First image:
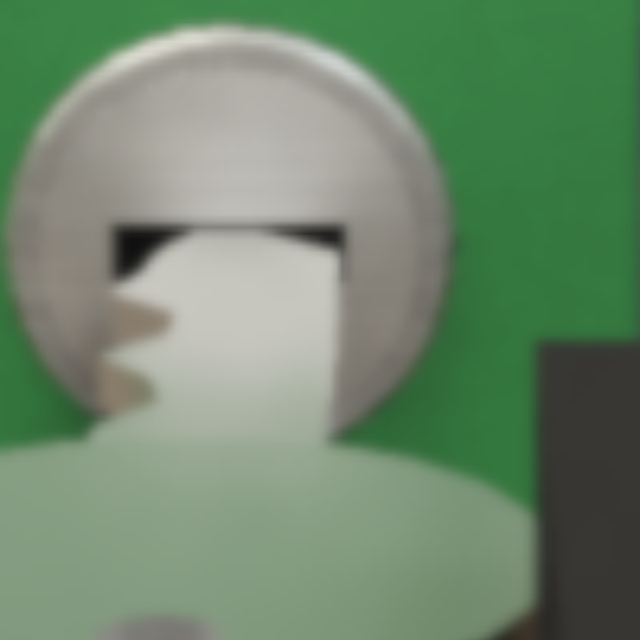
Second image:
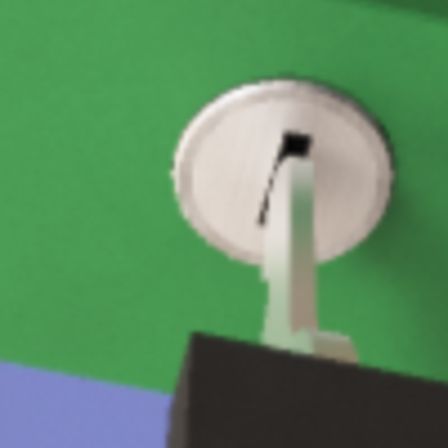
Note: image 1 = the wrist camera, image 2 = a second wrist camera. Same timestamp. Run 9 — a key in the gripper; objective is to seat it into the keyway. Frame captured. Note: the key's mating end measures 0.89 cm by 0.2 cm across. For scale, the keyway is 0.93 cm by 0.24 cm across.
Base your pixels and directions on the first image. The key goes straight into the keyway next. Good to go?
Yes. It's lined up and straight, so slide it straight in.
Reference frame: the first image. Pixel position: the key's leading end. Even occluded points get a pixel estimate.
[228, 255]
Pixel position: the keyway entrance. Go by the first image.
[228, 252]
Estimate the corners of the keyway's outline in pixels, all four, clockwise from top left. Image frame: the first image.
[110, 223], [346, 223], [346, 281], [111, 281]
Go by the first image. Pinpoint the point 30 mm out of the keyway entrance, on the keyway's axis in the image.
[195, 499]
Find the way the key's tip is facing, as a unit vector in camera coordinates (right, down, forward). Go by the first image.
[0.00, -0.20, 0.98]
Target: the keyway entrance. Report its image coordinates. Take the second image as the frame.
[284, 181]
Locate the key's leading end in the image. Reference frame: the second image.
[285, 182]
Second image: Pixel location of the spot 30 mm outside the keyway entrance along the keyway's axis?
[285, 423]
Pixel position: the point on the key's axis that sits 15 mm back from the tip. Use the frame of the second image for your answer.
[286, 296]
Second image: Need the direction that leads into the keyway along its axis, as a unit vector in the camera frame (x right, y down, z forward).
[0.00, -0.66, 0.75]
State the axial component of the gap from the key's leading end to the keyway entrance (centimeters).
0.02
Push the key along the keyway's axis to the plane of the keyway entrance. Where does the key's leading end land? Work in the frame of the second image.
[285, 181]
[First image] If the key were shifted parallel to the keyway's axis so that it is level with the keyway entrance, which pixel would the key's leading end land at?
[228, 254]
